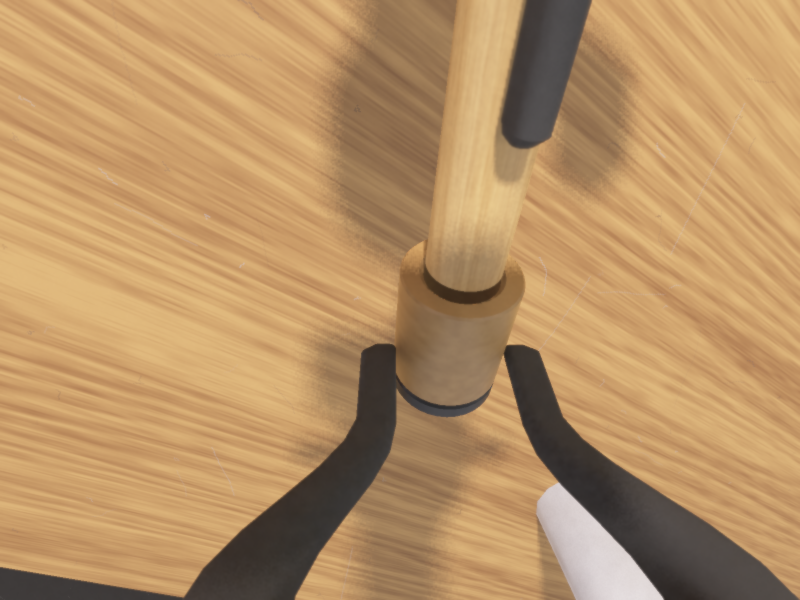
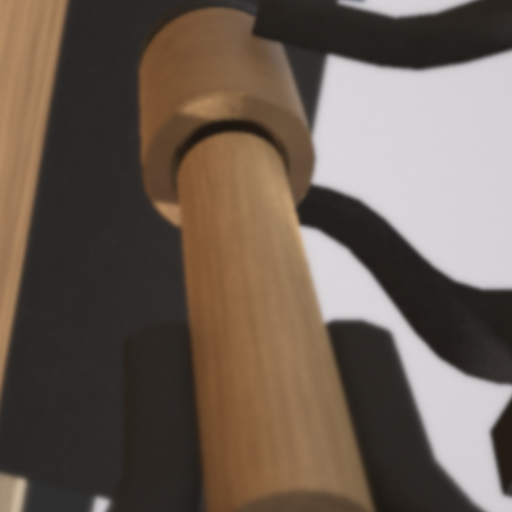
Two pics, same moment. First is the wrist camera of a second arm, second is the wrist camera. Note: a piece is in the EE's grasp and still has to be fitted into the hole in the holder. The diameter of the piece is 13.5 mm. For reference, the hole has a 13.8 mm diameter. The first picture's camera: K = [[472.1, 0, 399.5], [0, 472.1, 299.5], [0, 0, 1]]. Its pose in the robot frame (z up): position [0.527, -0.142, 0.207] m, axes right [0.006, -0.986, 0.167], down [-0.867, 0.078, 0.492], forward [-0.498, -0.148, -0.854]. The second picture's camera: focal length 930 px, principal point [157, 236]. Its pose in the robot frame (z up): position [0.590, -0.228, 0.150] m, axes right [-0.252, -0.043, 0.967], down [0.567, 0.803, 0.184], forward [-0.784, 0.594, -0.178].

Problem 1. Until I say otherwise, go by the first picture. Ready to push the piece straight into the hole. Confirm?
Yes. It's lined up and straight, so guide it straight in.
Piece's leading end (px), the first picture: [464, 264]
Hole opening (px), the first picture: [462, 272]
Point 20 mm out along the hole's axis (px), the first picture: [483, 171]
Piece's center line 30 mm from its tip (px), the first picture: [500, 86]
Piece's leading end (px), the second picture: [231, 178]
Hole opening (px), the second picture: [229, 170]
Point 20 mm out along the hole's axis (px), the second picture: [246, 267]
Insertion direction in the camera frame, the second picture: [-0.03, -0.60, 0.80]
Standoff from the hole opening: 2.1 mm
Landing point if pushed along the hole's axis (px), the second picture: [229, 170]
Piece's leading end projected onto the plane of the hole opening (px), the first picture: [462, 272]
